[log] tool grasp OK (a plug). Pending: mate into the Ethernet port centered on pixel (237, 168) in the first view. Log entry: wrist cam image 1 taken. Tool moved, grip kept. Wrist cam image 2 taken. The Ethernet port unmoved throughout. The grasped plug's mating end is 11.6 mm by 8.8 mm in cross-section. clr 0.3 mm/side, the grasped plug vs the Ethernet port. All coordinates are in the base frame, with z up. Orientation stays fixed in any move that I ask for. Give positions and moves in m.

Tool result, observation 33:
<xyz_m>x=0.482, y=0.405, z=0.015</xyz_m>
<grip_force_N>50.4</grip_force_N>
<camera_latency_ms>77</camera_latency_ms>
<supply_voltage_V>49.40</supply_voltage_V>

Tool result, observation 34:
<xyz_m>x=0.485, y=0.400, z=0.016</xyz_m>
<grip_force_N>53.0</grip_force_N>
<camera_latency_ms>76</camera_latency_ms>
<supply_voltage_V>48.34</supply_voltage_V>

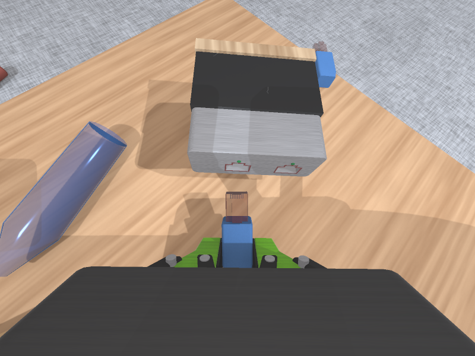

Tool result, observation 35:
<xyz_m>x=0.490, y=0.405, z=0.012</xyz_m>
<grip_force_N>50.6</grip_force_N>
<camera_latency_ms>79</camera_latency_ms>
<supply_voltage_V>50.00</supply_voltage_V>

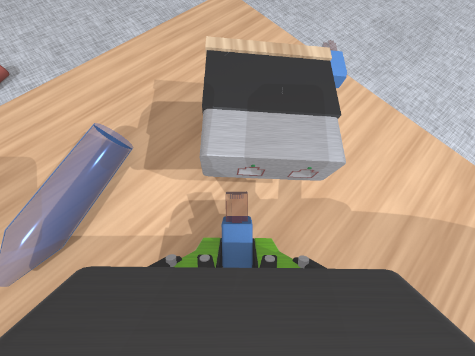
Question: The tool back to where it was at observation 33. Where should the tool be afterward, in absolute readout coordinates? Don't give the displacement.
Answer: x=0.482, y=0.405, z=0.015

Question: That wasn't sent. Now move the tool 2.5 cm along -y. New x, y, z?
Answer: x=0.490, y=0.380, z=0.012
